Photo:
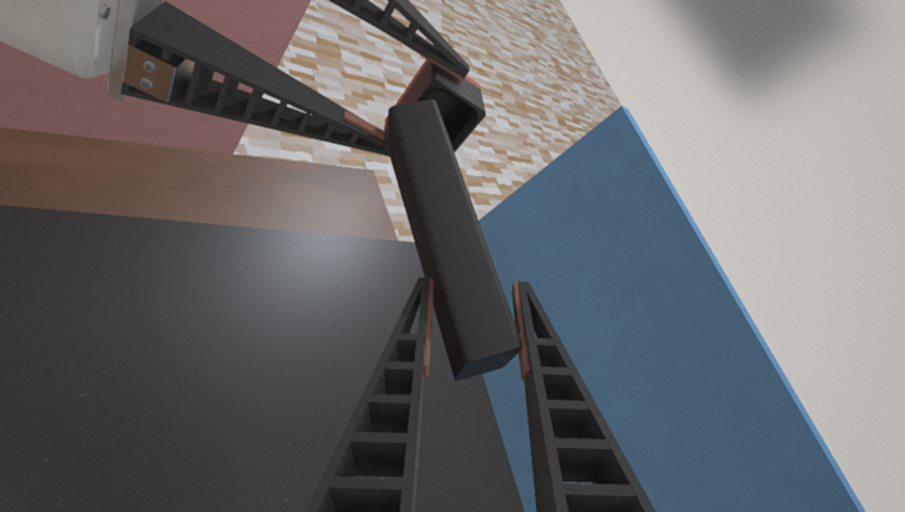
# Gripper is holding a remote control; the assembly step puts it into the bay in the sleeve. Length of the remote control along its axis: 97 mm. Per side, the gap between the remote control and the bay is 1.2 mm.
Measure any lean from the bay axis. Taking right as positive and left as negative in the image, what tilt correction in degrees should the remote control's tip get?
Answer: 13.1°
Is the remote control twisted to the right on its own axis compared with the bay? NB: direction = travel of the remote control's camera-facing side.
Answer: No
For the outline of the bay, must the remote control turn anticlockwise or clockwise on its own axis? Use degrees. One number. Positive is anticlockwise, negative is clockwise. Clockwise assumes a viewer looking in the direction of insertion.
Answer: -33.4
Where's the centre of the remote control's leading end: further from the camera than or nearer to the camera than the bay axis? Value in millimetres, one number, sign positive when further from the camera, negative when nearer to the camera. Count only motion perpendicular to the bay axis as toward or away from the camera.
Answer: -8.7
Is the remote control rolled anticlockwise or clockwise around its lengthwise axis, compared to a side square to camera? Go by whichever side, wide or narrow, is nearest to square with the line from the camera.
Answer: Clockwise
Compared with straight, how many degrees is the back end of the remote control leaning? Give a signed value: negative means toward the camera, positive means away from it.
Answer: +19.1°
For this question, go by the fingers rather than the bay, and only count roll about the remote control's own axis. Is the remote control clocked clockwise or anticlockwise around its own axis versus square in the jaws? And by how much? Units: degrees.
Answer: 4.1 deg clockwise
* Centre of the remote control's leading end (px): [411, 130]
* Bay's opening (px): [433, 132]
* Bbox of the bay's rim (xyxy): [391, 88, 477, 170]
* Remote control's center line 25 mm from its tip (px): [428, 182]
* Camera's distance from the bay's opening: 20.9 cm
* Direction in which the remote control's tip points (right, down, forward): [-0.29, -0.88, 0.37]
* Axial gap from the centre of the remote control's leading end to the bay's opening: 11.6 mm
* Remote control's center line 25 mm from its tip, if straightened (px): [412, 168]
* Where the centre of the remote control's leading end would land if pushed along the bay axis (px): [411, 115]
